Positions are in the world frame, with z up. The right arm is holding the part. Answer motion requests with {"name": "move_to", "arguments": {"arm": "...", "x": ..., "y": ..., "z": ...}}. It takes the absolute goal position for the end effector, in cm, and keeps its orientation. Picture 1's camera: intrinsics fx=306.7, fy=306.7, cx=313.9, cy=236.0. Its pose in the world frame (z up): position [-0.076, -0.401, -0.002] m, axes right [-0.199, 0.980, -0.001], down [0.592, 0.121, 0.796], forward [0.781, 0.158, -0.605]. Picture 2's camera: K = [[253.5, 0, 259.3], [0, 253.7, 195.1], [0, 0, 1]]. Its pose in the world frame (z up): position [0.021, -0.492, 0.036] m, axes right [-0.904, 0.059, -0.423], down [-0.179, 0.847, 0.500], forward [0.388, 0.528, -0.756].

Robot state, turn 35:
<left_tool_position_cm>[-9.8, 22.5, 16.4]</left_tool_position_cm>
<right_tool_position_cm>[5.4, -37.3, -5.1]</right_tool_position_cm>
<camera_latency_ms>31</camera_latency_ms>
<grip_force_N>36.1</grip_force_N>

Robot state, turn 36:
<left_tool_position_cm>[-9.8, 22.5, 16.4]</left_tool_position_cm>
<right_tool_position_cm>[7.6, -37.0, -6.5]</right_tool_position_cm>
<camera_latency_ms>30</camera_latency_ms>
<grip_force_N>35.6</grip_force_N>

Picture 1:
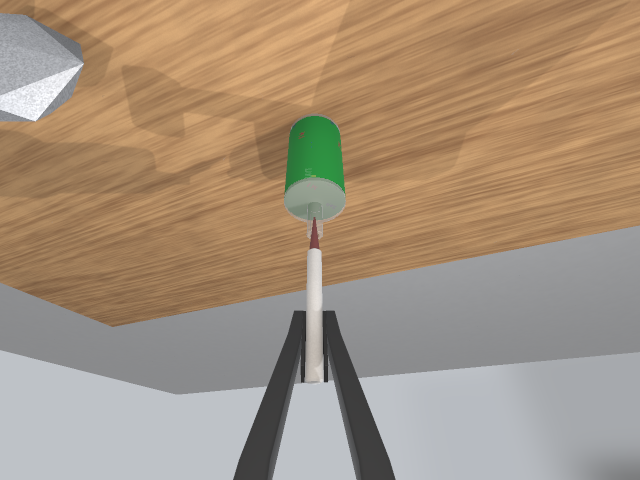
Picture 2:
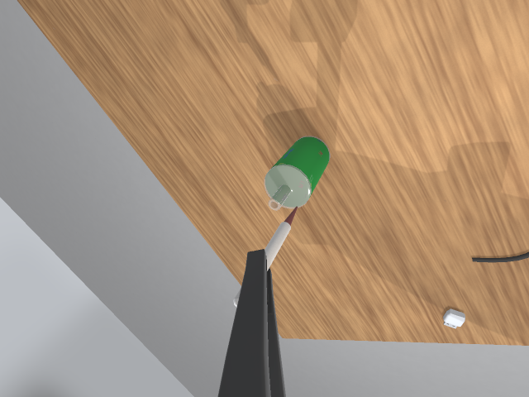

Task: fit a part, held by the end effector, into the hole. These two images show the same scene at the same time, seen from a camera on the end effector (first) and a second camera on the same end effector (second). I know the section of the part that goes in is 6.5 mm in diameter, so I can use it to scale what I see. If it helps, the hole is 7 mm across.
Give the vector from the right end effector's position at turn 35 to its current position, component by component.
[2.2, 0.3, -1.4]
